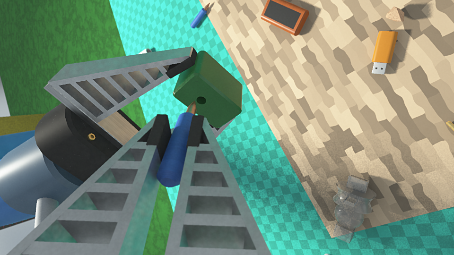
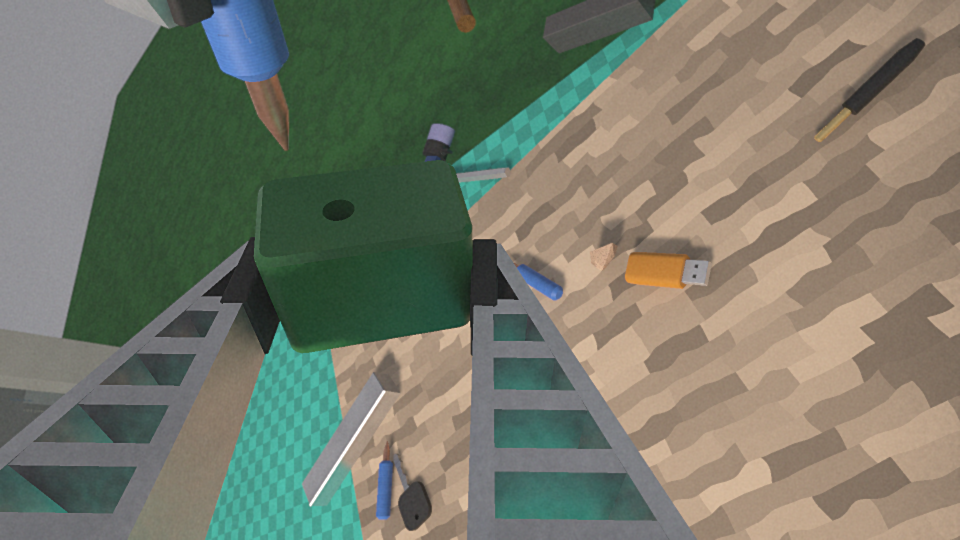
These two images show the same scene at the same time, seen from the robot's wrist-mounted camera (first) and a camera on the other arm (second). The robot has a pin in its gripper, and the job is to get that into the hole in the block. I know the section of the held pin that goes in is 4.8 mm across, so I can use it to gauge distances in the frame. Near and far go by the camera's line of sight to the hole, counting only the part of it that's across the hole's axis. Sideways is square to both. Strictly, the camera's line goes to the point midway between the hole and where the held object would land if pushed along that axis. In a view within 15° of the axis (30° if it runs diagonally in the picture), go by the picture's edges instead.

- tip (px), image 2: [286, 149]
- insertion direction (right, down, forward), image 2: [-0.02, 0.66, 0.75]
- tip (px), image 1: [194, 101]
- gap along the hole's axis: 10.8 mm
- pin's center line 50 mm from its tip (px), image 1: [169, 177]

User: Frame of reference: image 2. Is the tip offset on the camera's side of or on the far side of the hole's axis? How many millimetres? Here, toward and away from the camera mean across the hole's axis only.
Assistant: far side, 5.1 mm
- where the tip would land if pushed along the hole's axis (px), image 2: [301, 199]
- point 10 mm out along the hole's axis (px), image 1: [198, 111]
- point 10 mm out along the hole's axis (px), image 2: [327, 164]

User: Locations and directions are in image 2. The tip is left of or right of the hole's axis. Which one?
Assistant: left

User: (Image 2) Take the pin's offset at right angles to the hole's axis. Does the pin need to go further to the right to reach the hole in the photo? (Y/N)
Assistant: Y
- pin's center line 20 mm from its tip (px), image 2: [244, 30]
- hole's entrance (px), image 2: [338, 210]

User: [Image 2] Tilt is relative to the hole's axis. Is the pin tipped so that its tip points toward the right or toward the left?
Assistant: Its tip points toward the right.

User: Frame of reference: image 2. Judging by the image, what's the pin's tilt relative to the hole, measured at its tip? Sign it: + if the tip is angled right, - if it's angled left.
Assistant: 2.7°
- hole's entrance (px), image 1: [201, 100]
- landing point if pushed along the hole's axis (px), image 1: [197, 89]

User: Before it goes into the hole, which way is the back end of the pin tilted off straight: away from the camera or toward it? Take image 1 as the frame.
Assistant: The back end is tilted 1.6° toward the camera.

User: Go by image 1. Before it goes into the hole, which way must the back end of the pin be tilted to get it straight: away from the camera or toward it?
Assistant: The back end must be tilted 1.6° away from the camera.
